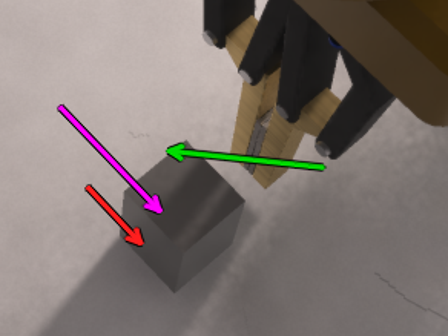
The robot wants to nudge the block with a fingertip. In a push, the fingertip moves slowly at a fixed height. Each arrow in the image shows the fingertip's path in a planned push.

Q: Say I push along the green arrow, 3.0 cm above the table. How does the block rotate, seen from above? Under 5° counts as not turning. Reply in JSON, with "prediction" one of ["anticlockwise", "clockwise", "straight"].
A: {"prediction": "anticlockwise"}
